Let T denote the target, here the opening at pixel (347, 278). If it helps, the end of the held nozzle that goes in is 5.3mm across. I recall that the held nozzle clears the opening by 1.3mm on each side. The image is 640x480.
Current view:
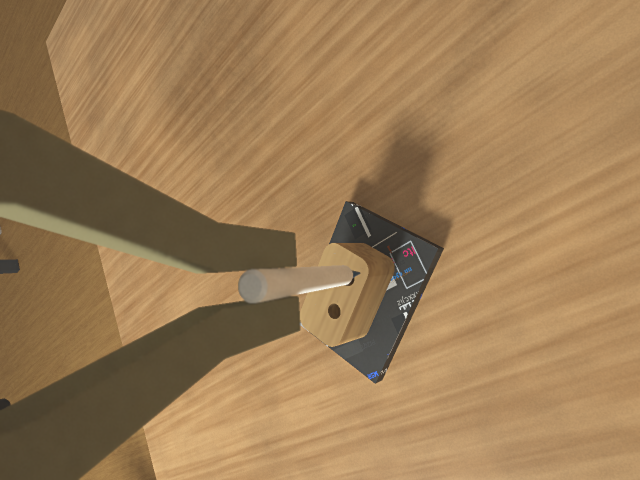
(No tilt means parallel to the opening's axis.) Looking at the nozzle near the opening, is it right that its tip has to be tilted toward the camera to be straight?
Yes

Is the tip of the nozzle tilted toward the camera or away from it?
away

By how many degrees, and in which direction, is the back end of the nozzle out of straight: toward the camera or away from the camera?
18.0°, toward the camera

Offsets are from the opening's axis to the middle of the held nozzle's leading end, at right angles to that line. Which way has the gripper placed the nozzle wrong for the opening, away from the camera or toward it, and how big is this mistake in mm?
Toward the camera, 10.0 mm.

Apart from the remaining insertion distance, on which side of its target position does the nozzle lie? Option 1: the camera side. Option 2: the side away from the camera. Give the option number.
1

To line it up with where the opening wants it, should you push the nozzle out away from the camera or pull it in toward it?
Push out

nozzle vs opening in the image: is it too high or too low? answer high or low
high

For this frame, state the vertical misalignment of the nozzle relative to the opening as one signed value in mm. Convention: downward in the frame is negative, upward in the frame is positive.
+1.7 mm

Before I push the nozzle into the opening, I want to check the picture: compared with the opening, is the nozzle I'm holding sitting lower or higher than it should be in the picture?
higher
